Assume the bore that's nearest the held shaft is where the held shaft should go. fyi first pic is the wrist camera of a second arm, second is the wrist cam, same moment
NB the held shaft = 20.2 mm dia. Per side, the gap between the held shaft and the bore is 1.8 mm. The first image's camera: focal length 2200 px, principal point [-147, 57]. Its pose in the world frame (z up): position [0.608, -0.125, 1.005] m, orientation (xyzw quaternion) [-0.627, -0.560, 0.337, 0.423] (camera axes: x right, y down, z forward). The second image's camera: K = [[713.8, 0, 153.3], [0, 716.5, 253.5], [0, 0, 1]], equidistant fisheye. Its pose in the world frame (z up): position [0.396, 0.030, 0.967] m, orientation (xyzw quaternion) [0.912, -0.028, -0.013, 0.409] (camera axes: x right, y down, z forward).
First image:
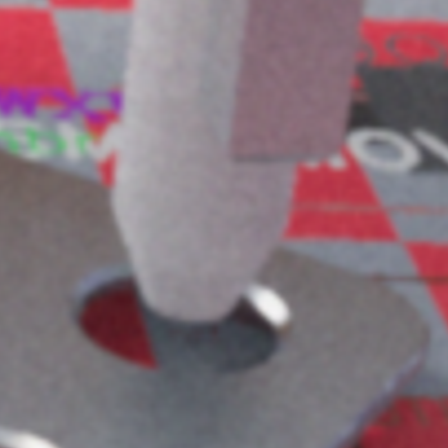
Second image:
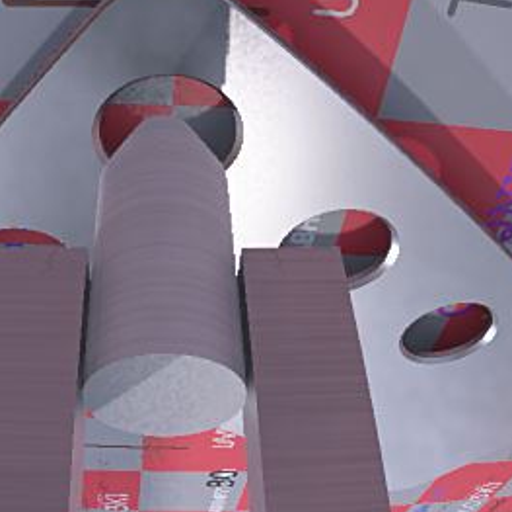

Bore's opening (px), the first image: [179, 315]
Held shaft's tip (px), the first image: [188, 299]
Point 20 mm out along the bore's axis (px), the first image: [198, 166]
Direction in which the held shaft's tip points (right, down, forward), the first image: [-0.05, 0.91, 0.41]
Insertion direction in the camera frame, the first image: [-0.05, 0.91, 0.41]
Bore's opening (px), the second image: [168, 137]
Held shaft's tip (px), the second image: [163, 138]
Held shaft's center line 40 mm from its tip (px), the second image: [164, 335]
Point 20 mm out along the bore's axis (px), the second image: [170, 221]
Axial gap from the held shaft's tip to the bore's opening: 2 mm
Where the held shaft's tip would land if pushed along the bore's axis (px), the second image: [163, 132]
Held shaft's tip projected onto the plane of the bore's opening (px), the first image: [186, 311]

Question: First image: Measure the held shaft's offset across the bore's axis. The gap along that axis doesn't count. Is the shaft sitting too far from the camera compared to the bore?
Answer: Yes

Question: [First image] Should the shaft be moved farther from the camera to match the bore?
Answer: No

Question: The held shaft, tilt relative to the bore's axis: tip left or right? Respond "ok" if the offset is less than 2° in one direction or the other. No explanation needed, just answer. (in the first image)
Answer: ok

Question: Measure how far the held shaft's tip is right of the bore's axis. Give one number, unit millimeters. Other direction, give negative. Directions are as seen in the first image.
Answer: 1

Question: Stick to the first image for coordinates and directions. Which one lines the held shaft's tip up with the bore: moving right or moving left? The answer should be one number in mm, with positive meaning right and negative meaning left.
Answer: -1
